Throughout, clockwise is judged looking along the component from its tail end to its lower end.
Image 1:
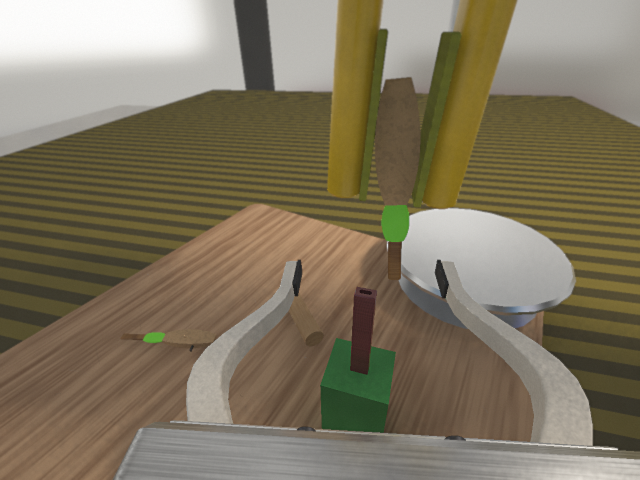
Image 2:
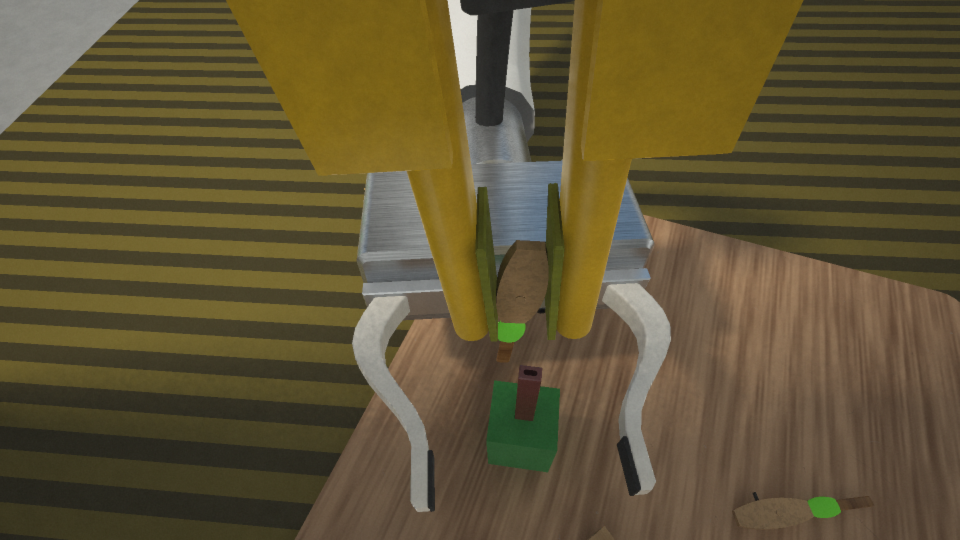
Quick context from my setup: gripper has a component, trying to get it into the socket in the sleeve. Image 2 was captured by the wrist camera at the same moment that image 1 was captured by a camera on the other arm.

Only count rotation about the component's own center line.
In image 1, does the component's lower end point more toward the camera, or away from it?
away
